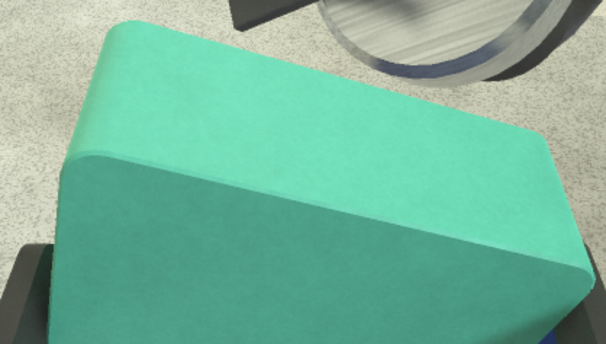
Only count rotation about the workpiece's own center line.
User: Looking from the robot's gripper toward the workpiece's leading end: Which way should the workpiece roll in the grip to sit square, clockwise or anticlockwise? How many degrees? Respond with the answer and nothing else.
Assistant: Anticlockwise, 18 degrees
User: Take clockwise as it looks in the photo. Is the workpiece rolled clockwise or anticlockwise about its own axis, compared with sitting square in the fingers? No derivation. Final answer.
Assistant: Clockwise
